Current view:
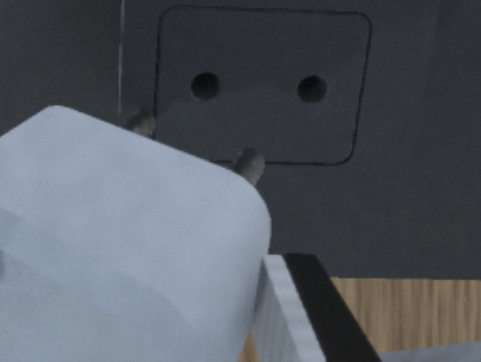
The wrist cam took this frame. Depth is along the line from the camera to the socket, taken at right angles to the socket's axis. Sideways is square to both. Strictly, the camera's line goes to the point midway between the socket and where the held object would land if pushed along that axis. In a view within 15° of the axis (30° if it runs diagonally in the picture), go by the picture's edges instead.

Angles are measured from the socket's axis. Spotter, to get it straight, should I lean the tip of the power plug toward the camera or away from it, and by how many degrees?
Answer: Toward the camera, 14°
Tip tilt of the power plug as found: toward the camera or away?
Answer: As found, the tip is tilted 14° away from the camera.
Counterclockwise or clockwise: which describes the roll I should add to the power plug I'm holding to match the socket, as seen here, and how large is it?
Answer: Counterclockwise, 2°.
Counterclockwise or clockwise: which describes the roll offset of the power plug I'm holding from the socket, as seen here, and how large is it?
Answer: Clockwise, 2°.
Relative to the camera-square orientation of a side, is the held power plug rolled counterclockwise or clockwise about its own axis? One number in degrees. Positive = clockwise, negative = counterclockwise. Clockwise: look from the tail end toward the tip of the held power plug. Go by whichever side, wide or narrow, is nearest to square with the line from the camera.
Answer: -29
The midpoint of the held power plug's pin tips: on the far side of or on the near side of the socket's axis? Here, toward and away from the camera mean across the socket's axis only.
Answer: Far side
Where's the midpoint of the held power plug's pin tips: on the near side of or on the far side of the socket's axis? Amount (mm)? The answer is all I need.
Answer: Far side, 0.7 mm
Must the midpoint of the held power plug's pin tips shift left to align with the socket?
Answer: No
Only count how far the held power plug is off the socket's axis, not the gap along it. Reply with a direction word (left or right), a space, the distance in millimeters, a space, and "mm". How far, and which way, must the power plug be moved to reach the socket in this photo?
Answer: right 13.1 mm
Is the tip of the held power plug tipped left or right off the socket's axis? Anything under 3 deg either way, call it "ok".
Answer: Right
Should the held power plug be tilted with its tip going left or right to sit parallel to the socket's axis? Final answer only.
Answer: Left
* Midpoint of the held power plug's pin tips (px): (196, 139)
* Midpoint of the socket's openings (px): (259, 89)
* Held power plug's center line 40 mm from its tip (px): (39, 319)
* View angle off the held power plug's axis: 36 deg
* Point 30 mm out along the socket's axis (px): (320, 205)
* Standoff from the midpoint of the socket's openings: 7.0 mm
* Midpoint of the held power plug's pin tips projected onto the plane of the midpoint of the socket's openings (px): (191, 116)
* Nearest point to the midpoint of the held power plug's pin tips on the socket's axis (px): (270, 109)
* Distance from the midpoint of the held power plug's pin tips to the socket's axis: 13.1 mm
